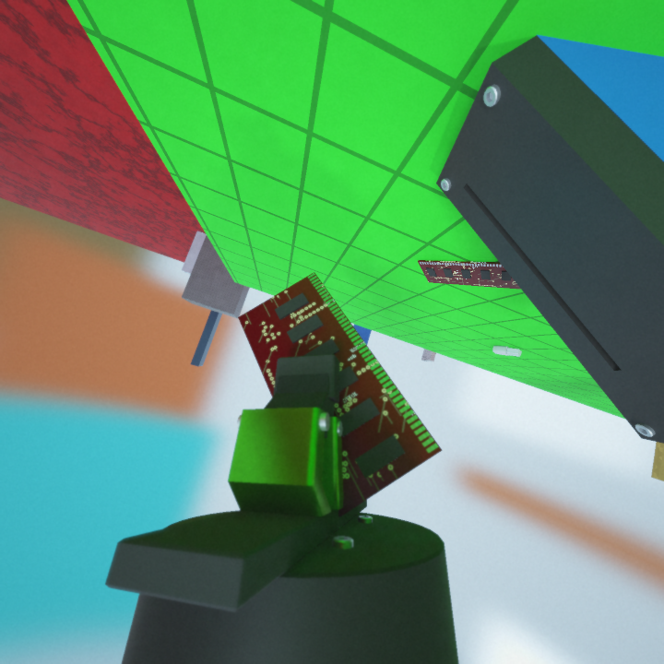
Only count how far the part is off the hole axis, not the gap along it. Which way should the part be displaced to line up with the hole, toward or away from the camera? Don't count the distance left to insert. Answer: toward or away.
toward
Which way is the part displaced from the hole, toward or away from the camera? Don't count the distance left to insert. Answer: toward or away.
away
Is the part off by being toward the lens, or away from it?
Away from the lens, 0.8 mm.
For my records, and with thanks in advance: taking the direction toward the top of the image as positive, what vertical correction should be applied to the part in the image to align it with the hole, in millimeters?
-12.6 mm
